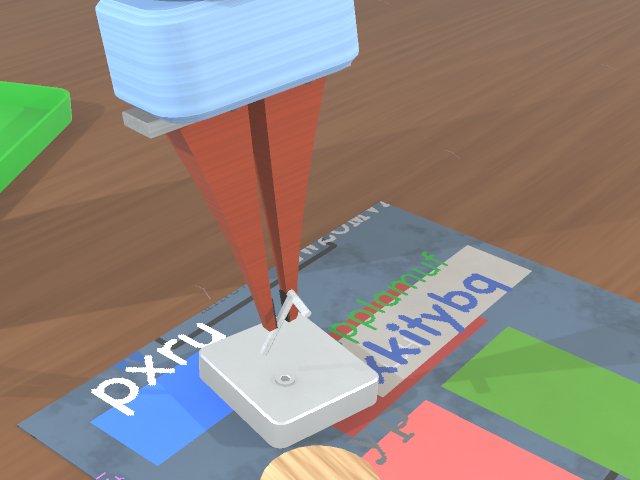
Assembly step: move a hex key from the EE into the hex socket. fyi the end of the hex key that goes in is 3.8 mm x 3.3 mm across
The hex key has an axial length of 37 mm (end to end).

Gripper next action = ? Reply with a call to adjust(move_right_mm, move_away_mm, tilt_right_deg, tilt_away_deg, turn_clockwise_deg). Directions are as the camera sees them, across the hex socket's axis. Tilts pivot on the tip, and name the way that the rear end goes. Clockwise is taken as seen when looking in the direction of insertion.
adjust(10.0, -4.2, -20, 4, -1)
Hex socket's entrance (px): (285, 378)
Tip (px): (263, 353)
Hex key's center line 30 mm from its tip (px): (287, 304)
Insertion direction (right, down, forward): [-0.04, 0.86, 0.51]
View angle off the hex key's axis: 51.5 degrees
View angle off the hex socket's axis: 51.6 degrees
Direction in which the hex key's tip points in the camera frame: [-0.38, 0.76, 0.52]
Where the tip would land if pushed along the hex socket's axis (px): (263, 371)
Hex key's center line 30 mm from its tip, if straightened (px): (264, 297)
